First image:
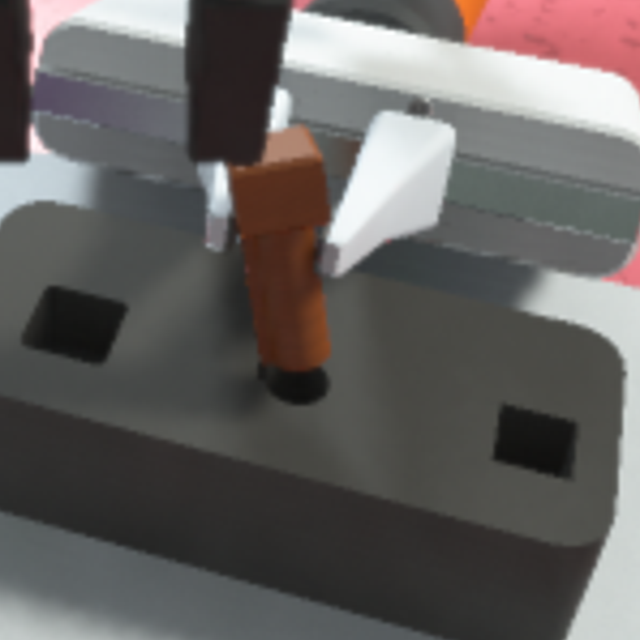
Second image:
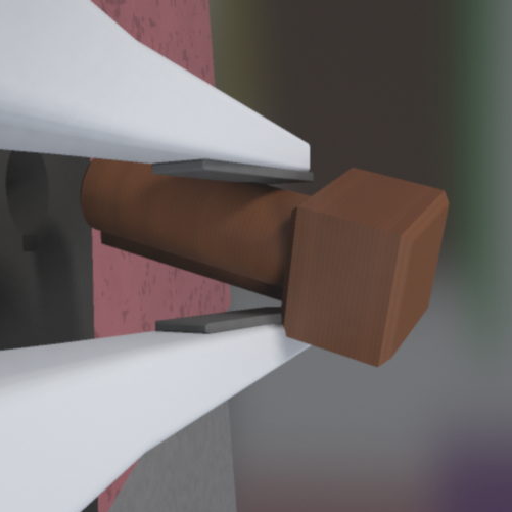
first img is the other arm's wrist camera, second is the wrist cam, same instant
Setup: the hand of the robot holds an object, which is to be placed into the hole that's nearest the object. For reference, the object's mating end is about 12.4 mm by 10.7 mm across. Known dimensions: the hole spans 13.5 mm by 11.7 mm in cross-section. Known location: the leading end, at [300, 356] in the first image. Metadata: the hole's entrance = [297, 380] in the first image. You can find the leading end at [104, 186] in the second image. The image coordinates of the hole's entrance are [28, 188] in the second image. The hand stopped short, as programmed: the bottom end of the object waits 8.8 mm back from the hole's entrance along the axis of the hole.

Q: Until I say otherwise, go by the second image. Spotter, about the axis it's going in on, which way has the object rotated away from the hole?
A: Counterclockwise
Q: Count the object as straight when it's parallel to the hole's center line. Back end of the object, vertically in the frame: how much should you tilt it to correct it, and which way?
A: 15°, up
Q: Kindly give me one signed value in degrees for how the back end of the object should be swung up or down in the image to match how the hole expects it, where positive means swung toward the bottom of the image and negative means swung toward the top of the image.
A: -15°
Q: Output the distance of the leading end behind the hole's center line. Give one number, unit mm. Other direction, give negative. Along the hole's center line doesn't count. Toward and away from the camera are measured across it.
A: 2.1
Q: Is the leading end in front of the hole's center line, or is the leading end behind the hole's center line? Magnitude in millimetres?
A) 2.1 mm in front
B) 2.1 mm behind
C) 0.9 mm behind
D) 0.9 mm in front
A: B
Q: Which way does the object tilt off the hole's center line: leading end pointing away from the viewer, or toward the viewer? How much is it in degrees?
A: 15° away
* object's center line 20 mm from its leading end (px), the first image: [286, 256]
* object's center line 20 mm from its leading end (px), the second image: [249, 228]
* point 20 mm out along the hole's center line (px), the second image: [190, 184]
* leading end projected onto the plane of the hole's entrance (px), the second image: [36, 188]
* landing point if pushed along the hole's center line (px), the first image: [295, 389]
